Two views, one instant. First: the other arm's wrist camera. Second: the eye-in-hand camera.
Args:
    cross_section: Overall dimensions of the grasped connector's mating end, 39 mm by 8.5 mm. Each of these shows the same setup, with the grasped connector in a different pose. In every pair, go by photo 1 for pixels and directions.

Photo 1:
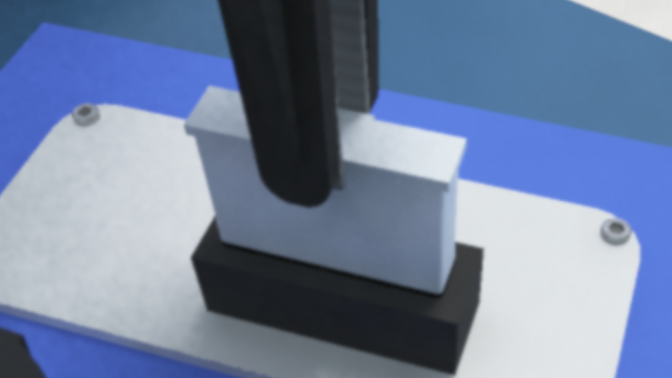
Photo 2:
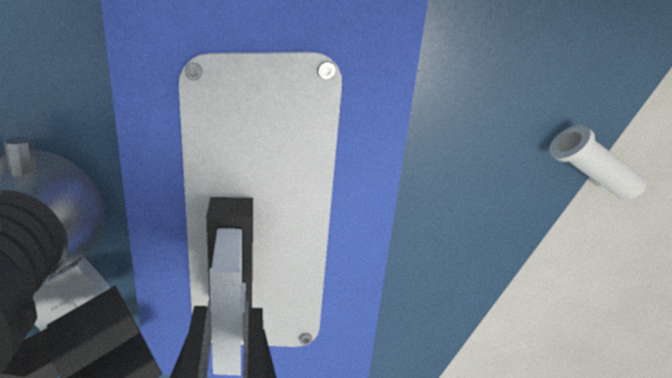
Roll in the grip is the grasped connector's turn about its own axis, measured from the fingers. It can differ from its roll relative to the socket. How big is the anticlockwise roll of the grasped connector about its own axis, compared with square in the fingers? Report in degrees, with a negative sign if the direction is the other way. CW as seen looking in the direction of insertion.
0
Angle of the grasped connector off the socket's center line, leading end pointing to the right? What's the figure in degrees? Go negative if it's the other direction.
0
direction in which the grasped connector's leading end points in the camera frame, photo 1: [0.02, 0.60, 0.80]

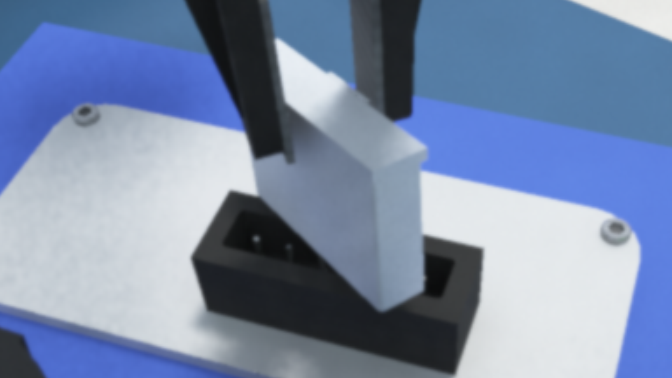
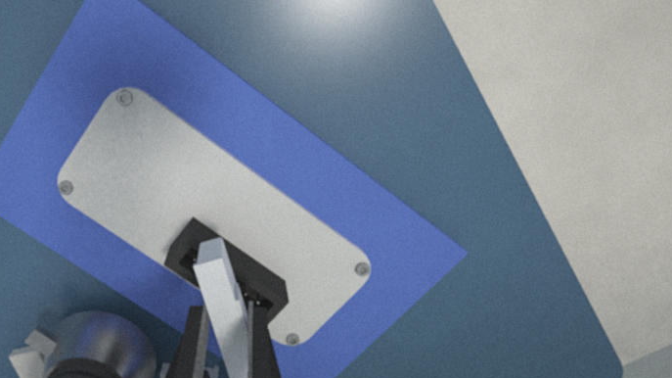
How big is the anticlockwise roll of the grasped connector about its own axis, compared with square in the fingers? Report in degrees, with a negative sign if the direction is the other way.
17
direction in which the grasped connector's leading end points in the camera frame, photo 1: [0.04, 0.74, 0.67]

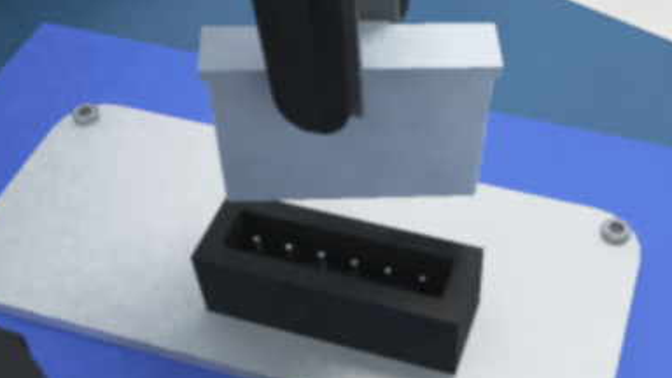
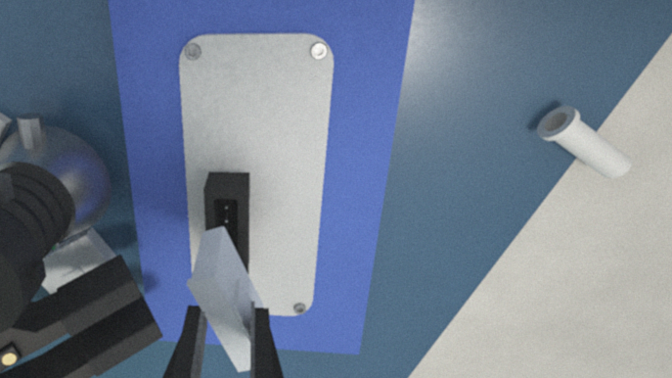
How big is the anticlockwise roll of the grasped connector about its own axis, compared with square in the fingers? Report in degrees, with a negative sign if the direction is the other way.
22
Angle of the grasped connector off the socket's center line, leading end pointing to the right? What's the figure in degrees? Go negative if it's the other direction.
-3
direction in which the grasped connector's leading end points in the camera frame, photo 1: [-0.04, 0.59, 0.81]

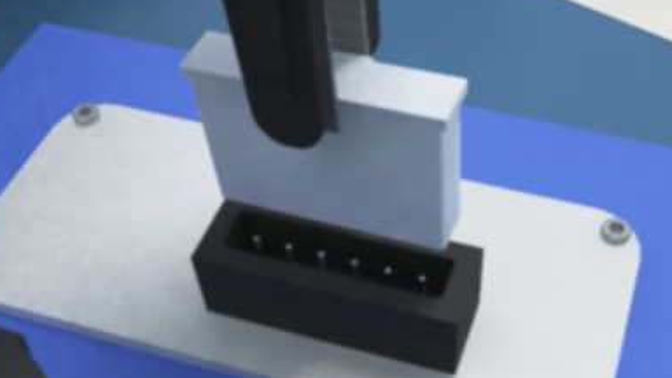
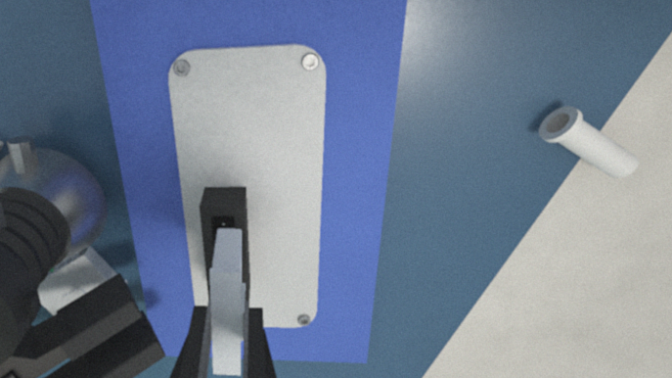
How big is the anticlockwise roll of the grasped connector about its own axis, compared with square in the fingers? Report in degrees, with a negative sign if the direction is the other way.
0
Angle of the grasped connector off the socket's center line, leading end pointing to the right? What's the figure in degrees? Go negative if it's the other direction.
1
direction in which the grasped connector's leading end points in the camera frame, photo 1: [0.05, 0.64, 0.77]
